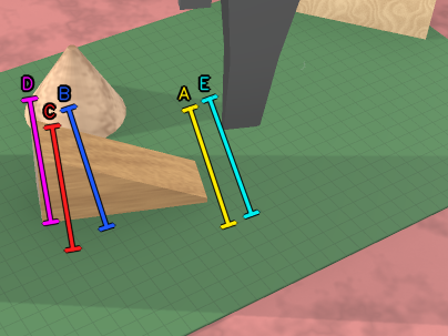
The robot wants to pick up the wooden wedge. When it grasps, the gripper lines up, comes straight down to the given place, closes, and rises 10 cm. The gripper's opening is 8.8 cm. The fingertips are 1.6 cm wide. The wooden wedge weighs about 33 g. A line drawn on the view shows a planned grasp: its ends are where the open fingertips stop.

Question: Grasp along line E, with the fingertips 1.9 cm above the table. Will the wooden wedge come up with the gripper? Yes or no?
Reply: No
